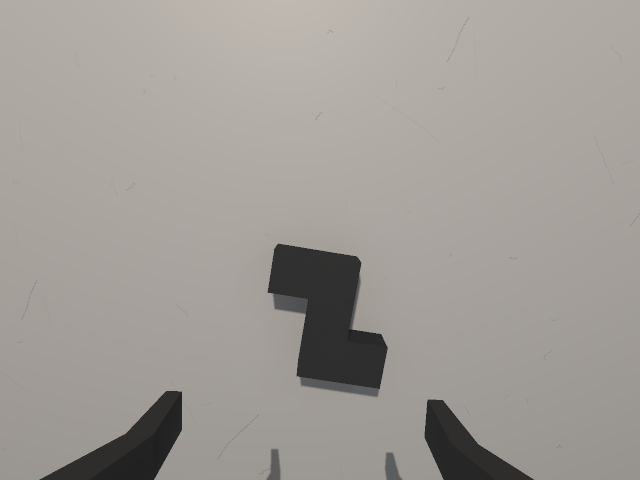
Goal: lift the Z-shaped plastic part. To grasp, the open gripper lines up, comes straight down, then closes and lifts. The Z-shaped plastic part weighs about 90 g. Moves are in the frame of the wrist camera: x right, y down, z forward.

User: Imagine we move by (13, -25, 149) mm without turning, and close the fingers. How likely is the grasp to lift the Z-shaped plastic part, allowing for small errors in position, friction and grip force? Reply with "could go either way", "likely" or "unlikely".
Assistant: unlikely

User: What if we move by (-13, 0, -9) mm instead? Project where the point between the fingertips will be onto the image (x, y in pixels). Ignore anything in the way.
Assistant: (254, 430)
